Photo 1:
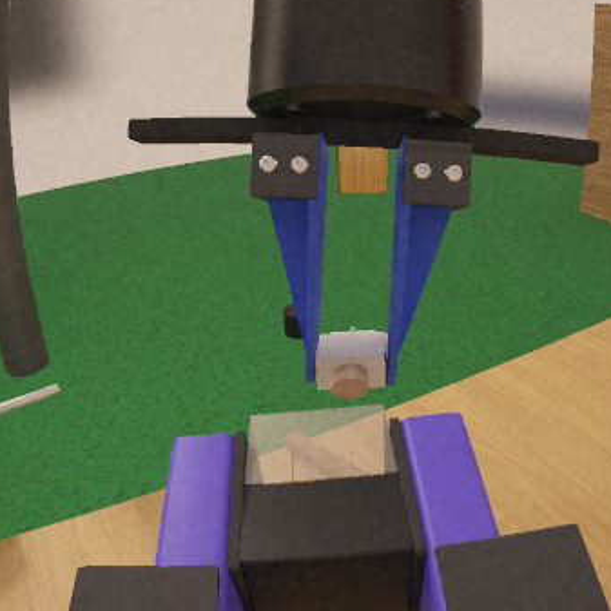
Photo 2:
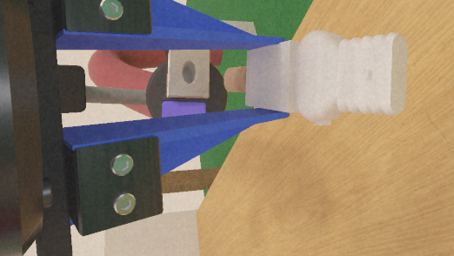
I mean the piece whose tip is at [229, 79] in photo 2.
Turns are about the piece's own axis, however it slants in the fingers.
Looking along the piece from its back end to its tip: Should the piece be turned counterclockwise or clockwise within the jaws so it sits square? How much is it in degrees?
6° counterclockwise
